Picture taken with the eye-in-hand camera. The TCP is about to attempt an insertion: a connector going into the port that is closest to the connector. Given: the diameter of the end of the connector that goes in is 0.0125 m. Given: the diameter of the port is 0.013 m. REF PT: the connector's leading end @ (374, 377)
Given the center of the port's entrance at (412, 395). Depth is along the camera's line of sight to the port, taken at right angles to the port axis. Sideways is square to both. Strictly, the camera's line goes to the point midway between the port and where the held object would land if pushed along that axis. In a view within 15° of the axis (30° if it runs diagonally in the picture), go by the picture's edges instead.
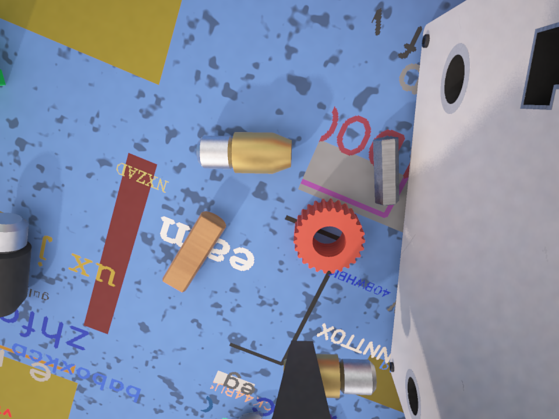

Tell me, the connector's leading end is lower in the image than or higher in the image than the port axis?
higher
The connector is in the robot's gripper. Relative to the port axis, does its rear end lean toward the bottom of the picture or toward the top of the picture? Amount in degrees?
0 deg
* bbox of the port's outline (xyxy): [407, 376, 418, 415]
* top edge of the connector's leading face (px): (373, 364)
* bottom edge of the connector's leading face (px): (375, 389)
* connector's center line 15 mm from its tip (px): (335, 375)
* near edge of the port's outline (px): (417, 396)
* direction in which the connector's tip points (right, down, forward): [1.00, 0.00, -0.07]
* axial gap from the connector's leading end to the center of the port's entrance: 13.6 mm
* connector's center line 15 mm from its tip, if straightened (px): (335, 375)
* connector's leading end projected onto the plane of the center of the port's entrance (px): (409, 378)
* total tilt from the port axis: 0 deg
